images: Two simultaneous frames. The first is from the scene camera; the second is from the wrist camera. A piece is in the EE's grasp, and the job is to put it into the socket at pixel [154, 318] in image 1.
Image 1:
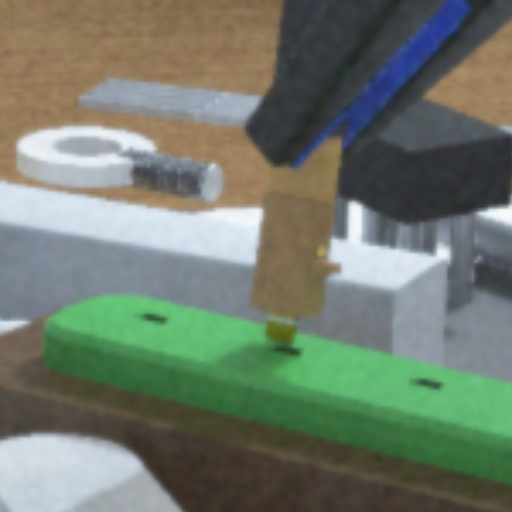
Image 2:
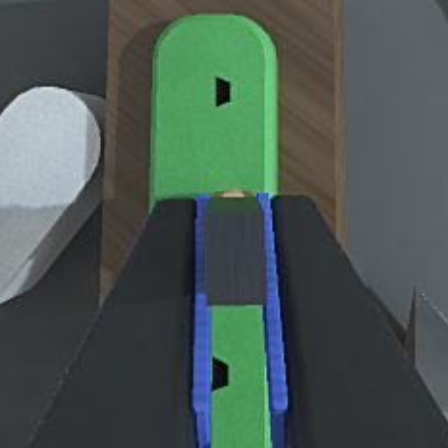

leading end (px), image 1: (282, 340)
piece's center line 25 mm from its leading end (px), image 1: (301, 180)
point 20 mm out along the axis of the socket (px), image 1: (156, 195)
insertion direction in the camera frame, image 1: [-0.03, 0.94, 0.33]
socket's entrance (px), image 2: (223, 91)
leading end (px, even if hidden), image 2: (233, 214)
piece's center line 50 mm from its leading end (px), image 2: (234, 246)
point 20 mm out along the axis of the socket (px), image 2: (199, 86)
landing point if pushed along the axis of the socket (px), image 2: (234, 214)
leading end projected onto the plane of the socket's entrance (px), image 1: (282, 343)
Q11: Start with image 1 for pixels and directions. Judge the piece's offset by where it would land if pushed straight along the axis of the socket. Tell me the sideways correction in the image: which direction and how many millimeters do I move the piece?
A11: Left, 20.0 mm
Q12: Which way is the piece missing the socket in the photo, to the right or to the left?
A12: It's missing it to the right.
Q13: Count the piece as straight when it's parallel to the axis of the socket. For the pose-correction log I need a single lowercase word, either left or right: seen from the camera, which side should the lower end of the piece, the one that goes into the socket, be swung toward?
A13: right
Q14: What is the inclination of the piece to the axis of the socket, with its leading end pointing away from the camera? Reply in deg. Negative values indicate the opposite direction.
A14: -9
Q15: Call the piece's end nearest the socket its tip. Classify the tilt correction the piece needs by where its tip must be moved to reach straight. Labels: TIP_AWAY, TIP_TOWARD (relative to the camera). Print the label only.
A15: TIP_AWAY
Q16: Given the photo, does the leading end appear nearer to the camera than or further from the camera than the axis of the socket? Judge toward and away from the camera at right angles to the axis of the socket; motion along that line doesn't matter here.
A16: nearer
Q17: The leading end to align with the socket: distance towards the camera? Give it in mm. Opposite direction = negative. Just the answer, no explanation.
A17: -10.7
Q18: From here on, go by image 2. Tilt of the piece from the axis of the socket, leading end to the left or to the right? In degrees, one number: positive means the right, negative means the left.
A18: -11
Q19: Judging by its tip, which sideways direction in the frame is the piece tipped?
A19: Left
